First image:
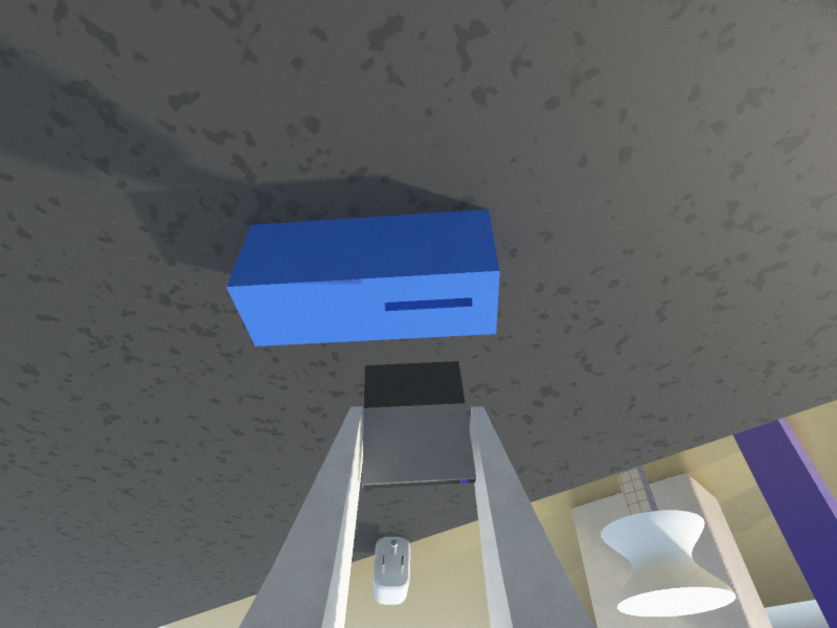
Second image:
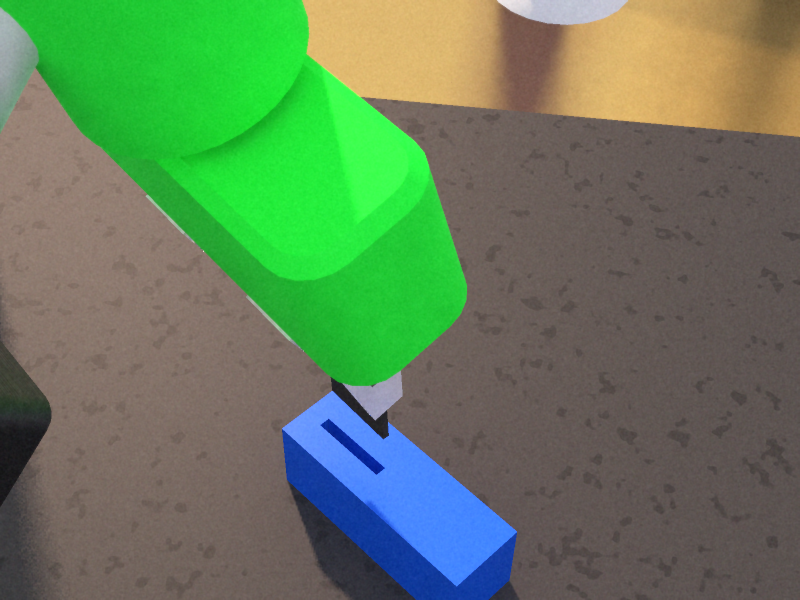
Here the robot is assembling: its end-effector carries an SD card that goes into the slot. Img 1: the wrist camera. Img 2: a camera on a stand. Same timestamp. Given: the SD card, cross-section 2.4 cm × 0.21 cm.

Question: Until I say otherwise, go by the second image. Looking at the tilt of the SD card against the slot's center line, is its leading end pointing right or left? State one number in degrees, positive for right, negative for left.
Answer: 2.8

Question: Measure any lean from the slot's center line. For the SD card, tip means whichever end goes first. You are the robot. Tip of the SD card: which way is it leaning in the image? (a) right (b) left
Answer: a

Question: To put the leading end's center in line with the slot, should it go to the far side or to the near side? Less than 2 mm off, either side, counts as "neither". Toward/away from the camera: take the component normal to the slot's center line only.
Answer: far side

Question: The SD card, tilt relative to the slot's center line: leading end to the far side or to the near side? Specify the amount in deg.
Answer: near side, 2.0 degrees

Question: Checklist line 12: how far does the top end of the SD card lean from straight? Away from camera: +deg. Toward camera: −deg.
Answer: 2.0°

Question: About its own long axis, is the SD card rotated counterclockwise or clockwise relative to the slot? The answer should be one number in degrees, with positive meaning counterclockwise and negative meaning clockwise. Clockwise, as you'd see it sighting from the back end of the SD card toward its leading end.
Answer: -4.5

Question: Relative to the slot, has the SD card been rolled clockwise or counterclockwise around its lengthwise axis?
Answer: clockwise

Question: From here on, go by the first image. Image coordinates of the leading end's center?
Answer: (412, 365)

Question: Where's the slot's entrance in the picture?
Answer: (428, 304)

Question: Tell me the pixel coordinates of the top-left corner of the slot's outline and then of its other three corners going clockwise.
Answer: (383, 302), (472, 297), (472, 306), (385, 311)

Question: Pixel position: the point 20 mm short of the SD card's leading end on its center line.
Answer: (416, 433)

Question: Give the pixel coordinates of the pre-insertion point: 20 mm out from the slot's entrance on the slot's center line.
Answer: (429, 358)

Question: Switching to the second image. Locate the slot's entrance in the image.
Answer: (352, 446)

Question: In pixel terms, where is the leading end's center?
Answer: (360, 413)

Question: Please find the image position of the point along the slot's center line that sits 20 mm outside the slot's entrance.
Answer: (351, 408)

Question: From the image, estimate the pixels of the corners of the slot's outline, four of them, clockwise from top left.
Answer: (320, 425), (328, 418), (385, 468), (376, 474)

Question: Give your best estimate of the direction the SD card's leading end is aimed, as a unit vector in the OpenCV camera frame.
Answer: [0.04, 0.68, 0.73]

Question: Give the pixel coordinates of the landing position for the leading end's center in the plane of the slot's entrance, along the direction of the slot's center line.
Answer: (360, 456)

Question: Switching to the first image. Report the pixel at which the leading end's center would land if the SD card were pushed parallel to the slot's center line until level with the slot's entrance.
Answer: (412, 304)
